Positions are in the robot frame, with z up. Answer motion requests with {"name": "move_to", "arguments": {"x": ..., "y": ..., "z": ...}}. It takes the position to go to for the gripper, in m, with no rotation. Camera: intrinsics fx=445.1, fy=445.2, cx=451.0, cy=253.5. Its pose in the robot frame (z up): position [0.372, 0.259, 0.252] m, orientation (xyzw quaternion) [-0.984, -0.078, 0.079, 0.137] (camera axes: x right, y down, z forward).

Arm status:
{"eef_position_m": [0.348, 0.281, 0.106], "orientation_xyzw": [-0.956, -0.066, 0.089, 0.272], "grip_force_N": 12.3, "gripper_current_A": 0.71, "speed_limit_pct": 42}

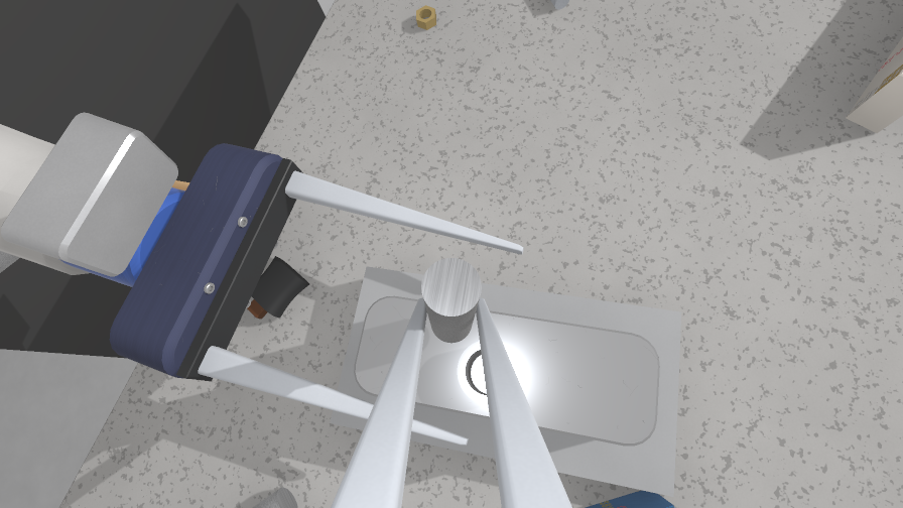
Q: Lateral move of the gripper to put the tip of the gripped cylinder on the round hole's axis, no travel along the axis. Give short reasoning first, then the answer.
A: Now at [0.348, 0.281, 0.106]
Move by [0.017, -0.016, 0.000]
x: 0.348 + 0.017 = 0.365
y: 0.281 - 0.016 = 0.265
z: 0.106 + 0.000 = 0.106
Answer: {"name": "move_to", "arguments": {"x": 0.365, "y": 0.265, "z": 0.106}}

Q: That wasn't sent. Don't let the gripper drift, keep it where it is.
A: {"name": "move_to", "arguments": {"x": 0.348, "y": 0.281, "z": 0.106}}
